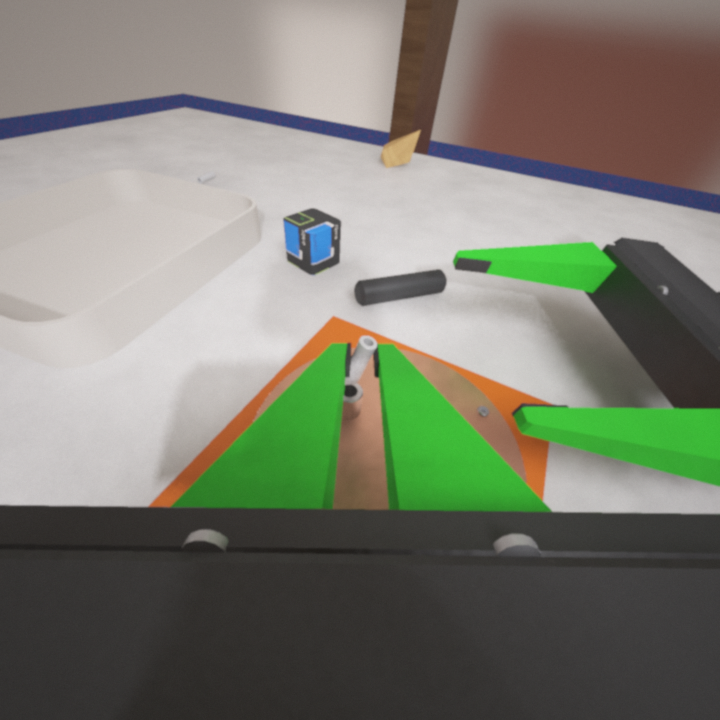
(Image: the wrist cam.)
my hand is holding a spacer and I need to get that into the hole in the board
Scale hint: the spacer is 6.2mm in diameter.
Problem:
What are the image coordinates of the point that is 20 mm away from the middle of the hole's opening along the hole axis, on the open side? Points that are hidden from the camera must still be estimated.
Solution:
(352, 354)

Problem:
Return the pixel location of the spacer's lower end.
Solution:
(350, 377)

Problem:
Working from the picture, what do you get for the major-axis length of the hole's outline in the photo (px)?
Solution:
16 px

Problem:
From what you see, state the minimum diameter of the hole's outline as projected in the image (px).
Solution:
13 px

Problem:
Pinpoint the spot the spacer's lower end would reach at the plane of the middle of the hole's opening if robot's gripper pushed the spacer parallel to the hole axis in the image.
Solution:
(349, 390)

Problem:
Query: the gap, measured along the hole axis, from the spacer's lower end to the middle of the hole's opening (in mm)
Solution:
8 mm

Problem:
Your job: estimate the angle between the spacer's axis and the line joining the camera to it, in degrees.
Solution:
42°

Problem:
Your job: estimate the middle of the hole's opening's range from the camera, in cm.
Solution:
12.4 cm

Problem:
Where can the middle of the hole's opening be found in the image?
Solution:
(349, 390)

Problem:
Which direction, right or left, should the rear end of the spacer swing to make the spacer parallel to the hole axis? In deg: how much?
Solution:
left, 14°

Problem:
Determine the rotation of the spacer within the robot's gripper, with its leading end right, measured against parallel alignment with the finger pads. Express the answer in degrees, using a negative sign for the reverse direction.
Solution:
-19

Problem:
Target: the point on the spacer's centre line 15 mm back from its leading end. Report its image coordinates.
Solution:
(364, 350)
